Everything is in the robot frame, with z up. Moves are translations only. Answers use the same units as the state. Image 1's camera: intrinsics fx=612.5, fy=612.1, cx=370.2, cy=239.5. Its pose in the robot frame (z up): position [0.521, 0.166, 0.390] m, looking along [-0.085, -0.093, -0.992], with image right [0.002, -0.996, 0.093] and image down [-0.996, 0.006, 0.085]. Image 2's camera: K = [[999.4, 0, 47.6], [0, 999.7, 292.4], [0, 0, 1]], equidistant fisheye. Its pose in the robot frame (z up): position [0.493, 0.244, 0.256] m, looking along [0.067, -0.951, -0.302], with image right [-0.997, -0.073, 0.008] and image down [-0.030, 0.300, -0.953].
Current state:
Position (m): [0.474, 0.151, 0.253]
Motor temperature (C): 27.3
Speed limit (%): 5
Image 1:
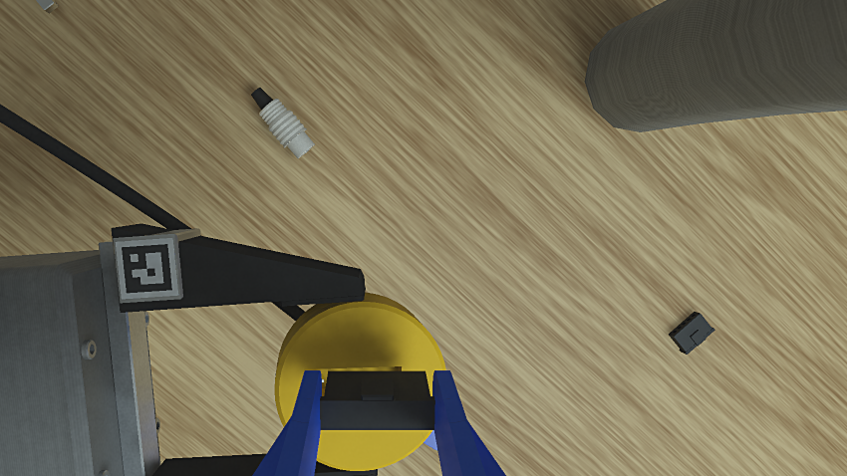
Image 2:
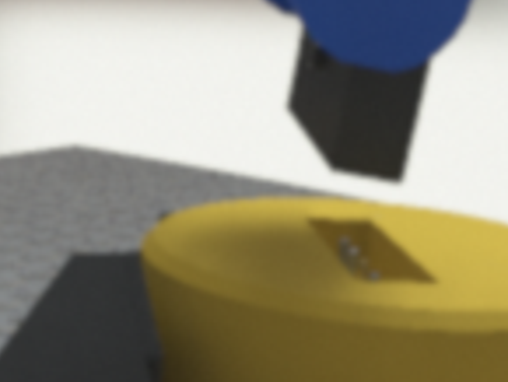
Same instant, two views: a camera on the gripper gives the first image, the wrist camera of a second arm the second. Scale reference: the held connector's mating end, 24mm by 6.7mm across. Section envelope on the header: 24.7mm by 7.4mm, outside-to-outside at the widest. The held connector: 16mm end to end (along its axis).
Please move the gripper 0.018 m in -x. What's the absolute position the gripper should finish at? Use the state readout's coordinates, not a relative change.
[0.456, 0.151, 0.253]

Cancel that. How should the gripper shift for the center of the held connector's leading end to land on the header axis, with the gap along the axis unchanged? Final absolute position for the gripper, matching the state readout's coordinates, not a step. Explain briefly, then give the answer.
Now at [0.474, 0.151, 0.253]
Move by [-0.002, 0.005, 0.000]
x: 0.474 - 0.002 = 0.472
y: 0.151 + 0.005 = 0.156
z: 0.253 + 0.000 = 0.253
So: [0.472, 0.156, 0.253]

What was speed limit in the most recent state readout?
5%
